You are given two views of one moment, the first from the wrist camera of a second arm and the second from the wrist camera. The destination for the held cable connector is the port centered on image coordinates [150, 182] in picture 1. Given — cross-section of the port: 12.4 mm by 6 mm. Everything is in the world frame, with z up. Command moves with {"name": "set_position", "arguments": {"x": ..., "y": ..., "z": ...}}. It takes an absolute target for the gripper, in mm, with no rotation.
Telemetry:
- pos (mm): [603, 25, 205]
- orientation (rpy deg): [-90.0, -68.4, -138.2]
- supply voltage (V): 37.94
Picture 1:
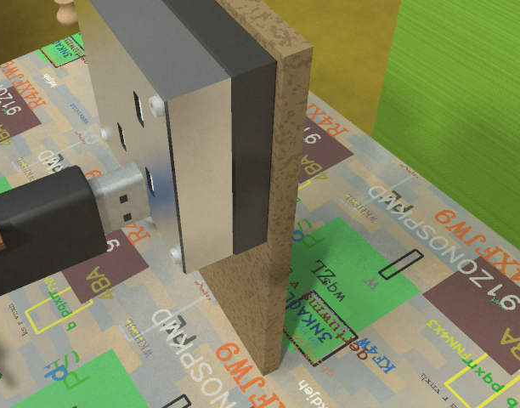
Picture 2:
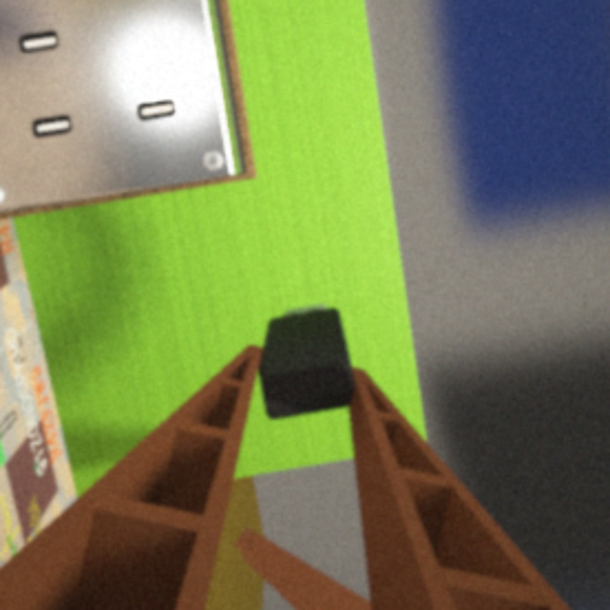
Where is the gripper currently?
[603, 25, 205]
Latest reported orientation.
[-90.0, -68.4, -138.2]
